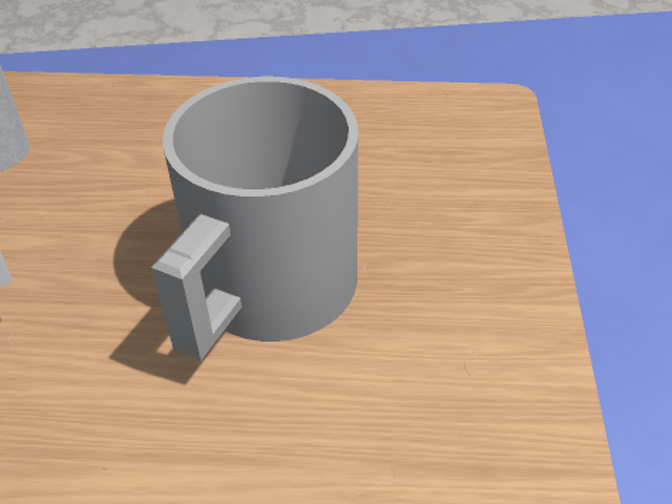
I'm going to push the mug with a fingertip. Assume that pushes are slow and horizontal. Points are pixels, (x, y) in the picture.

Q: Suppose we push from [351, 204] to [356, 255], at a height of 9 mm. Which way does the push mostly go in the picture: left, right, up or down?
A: down

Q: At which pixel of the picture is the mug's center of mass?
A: [262, 230]

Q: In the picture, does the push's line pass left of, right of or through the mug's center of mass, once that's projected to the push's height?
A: Right of it

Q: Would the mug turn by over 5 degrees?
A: Yes.
